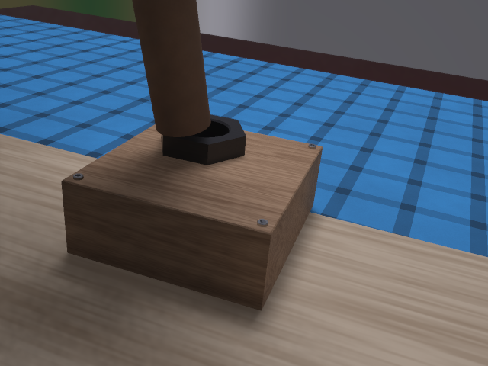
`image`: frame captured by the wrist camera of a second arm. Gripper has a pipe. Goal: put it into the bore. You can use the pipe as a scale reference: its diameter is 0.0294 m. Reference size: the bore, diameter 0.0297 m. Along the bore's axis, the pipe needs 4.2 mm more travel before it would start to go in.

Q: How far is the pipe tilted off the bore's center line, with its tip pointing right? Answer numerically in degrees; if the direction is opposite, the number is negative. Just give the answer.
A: 9
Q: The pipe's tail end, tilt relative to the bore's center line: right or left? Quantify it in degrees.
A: left, 9°
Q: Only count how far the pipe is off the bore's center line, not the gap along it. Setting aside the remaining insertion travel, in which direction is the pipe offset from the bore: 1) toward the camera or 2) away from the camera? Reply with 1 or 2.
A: 1
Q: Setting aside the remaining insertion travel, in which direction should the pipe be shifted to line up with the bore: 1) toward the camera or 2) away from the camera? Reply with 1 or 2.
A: 2
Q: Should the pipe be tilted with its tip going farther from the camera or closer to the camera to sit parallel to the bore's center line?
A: closer
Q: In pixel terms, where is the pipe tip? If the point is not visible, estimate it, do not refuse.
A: (183, 124)
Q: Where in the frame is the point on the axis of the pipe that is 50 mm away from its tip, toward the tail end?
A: (169, 30)
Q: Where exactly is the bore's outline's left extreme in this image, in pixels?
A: (176, 125)
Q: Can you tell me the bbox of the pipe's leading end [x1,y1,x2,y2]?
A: [156, 112, 210, 137]
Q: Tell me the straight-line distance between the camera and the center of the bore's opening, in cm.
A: 28.2 cm
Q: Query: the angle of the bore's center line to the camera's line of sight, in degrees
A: 70°
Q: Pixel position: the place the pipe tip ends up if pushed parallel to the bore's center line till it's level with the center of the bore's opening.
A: (183, 131)
